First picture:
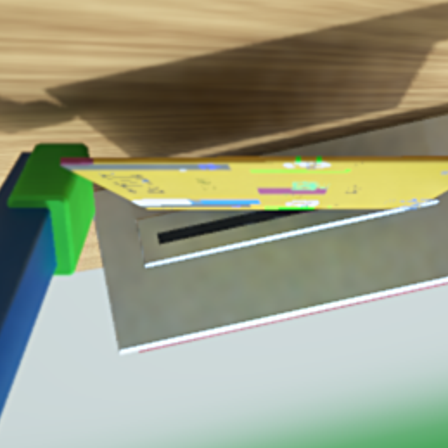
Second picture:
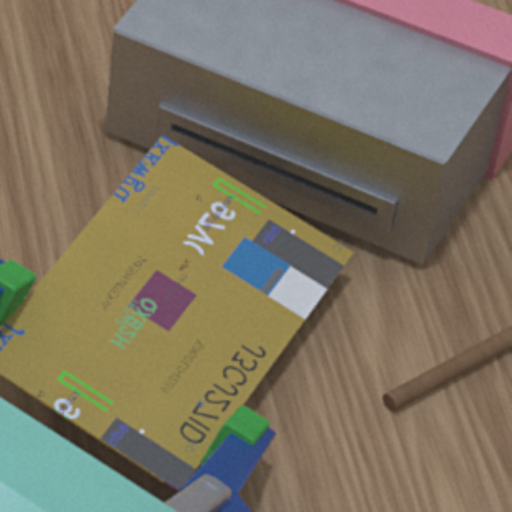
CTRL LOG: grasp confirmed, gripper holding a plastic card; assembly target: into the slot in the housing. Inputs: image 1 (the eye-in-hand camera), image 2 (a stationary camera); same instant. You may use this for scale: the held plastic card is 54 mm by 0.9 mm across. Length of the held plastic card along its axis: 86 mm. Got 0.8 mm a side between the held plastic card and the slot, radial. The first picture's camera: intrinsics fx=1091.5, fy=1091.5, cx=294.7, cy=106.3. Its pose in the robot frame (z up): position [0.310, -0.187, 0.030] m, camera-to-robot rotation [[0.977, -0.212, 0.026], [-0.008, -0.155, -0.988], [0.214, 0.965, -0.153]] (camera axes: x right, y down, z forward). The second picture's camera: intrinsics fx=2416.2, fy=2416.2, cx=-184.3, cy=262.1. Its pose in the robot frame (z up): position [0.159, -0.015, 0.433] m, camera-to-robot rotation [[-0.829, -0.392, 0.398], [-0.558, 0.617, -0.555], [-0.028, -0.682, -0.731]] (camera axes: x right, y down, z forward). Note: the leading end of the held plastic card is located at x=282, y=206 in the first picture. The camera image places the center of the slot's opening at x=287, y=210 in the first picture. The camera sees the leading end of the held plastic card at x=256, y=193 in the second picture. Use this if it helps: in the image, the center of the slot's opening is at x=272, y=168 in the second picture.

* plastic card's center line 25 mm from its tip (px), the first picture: x=281, y=197
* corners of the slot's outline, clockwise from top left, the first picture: x=156, y=233, x=414, y=176, x=416, y=188, x=159, y=244
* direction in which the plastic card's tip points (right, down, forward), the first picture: [0.00, 0.16, 0.99]
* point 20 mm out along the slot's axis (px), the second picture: x=234, y=218
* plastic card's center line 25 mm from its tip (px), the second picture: x=207, y=256
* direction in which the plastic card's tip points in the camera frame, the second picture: [0.57, -0.61, 0.55]
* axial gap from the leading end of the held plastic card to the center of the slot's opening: 9.3 mm
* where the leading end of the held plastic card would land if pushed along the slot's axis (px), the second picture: x=274, y=170
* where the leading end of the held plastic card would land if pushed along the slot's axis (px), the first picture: x=283, y=209
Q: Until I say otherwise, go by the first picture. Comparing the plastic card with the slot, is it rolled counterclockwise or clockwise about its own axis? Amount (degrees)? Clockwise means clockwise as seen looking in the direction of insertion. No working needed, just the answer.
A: 12° clockwise
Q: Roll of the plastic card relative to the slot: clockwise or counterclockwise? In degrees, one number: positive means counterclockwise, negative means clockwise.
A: -12
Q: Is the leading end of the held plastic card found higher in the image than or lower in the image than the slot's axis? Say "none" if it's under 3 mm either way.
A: none
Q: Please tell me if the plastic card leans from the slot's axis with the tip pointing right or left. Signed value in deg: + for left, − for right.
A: +1
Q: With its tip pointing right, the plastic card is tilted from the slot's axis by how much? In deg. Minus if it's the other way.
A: -1
